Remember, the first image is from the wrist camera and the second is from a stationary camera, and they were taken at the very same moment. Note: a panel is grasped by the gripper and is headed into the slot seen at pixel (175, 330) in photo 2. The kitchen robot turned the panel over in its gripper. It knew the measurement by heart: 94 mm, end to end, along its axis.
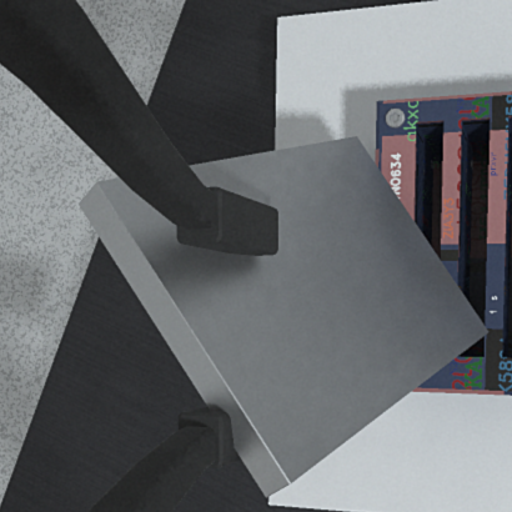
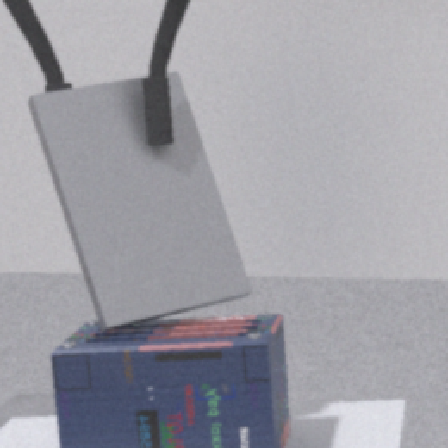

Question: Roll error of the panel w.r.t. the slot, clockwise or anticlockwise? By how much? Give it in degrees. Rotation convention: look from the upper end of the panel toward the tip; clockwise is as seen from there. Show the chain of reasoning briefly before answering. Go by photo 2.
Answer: Across its tip, its midline runs from (104, 330) to (249, 294)
Matched to the slot, that would run from (104, 338) to (254, 285)
So it's rolled about 33° anticlockwise
So: 33 degrees anticlockwise

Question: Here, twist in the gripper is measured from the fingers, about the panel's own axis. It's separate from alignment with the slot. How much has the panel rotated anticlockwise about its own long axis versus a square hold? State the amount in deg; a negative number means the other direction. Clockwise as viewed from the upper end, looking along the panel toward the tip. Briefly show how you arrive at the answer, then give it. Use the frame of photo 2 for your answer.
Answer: Across its tip, its midline runs from (104, 330) to (249, 294)
Square in the fingers, that would run from (103, 338) to (254, 285)
So it's rolled about 30° anticlockwise
So: +30

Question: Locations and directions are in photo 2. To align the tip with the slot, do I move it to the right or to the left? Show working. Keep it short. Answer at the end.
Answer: Tip at (179, 312), slot at (175, 330)
Gap along the axis ≈ 4.5 mm
Pushed straight in, it lands at (179, 323)
Its miss has a component of 5.0 px to the right
Scale that way ≈ 2.68 px/mm
Offset = 5.0 / 2.68 = 1.9 mm
So: Left

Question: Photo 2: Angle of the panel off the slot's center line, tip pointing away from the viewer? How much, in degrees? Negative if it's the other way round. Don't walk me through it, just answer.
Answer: -20

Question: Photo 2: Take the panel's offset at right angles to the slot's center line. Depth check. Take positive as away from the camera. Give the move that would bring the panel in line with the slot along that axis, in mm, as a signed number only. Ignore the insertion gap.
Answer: -14.7

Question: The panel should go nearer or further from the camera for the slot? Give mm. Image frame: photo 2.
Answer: Nearer, 14.7 mm.

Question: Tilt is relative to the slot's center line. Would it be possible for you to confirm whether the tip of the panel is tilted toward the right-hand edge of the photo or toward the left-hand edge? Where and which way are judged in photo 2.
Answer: It is tilted toward the right-hand edge.

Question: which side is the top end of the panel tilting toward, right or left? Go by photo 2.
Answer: left
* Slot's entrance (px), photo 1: (472, 238)
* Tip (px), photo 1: (413, 240)
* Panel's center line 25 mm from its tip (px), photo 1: (368, 259)
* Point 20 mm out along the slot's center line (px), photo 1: (466, 228)
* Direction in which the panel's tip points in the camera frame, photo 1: [0.55, -0.30, 0.78]
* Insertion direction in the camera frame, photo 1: [0.31, -0.02, 0.95]
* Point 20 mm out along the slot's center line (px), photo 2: (171, 278)
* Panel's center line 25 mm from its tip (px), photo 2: (158, 250)
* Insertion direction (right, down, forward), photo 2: [0.05, 0.98, 0.19]
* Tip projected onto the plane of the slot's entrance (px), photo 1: (415, 242)

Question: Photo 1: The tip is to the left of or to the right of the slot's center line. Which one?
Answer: Left
